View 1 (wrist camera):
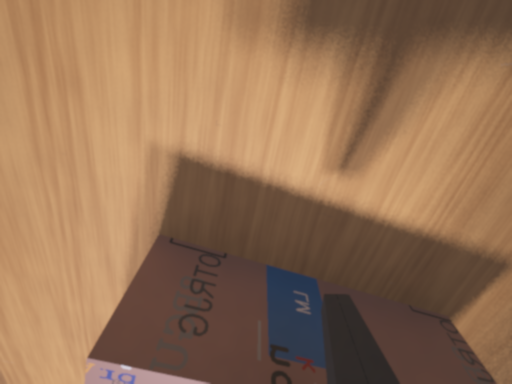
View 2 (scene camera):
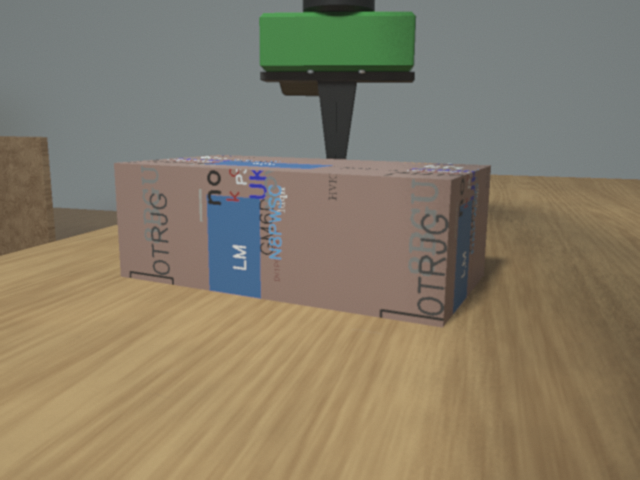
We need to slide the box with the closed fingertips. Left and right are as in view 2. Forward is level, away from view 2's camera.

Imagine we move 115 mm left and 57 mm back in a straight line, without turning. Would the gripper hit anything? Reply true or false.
true
